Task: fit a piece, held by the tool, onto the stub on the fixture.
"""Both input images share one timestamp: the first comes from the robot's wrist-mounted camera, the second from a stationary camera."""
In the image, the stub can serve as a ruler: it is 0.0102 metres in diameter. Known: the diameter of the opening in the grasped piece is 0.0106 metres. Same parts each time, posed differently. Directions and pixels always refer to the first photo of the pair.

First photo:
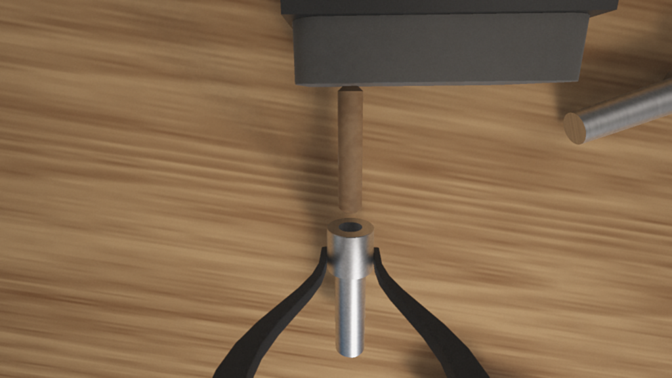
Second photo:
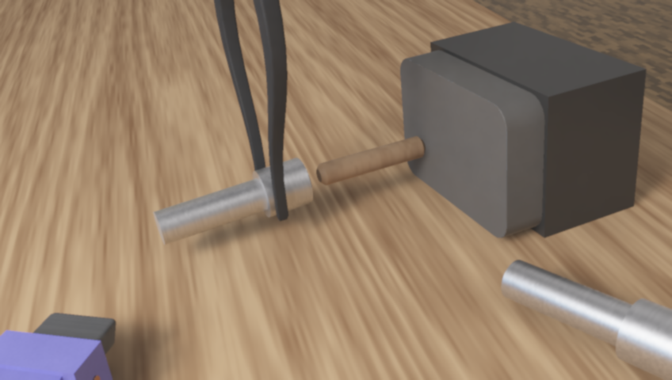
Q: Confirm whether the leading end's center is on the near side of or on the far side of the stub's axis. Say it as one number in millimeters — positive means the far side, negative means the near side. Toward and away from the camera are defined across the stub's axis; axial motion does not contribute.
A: 0.0
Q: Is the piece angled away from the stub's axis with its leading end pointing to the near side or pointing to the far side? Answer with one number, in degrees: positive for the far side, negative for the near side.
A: -2
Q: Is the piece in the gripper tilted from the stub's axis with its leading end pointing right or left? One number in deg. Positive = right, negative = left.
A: 0
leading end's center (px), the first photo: (350, 226)

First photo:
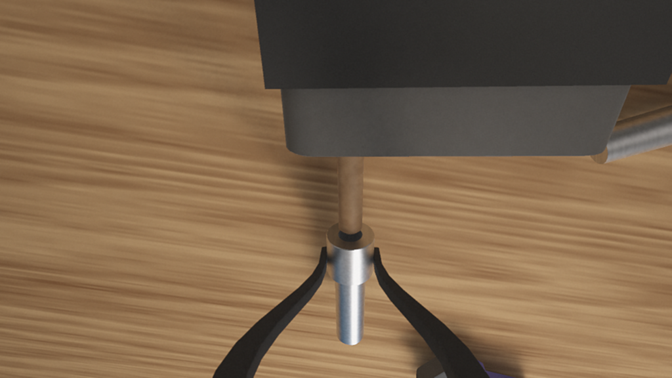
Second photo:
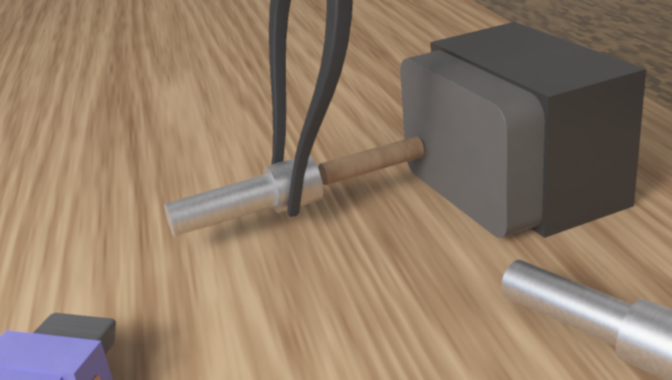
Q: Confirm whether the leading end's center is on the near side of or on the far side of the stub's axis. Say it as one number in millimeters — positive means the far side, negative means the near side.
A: 0.1
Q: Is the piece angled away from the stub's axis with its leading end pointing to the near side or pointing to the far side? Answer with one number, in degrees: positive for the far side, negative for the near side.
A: 0
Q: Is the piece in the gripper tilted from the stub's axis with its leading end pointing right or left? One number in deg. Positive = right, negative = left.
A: 0
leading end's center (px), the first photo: (350, 234)

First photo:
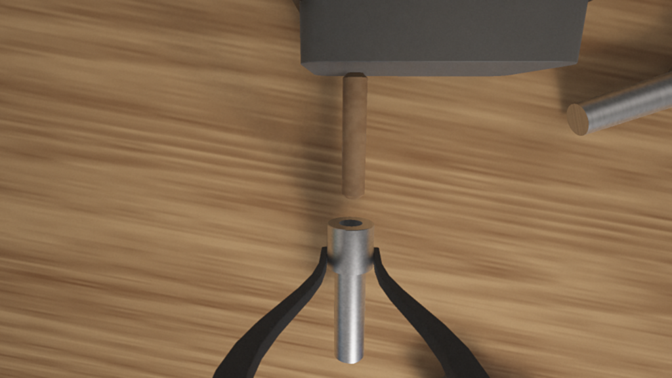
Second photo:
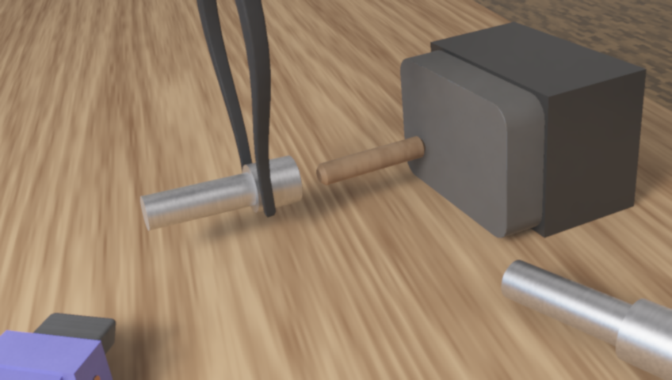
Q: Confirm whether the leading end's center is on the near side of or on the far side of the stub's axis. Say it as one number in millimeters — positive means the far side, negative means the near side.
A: -1.6
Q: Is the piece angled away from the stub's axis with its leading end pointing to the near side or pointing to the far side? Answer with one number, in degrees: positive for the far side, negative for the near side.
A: 3
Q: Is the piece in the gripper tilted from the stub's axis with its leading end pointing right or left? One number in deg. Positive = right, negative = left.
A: 0
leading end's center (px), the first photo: (350, 222)

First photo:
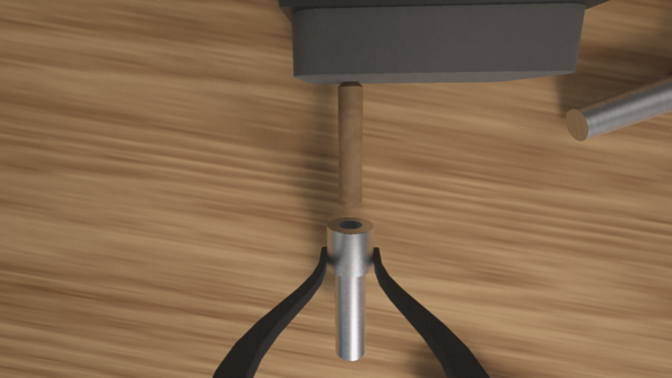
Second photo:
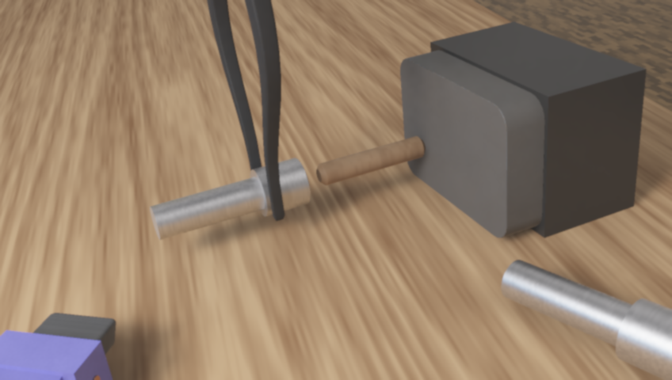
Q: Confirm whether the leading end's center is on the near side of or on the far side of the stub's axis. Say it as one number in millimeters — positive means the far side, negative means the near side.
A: 0.0
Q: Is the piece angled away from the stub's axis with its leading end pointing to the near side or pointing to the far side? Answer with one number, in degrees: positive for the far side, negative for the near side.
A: 0
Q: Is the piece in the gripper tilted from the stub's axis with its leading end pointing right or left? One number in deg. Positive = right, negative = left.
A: 0
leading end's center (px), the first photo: (350, 224)
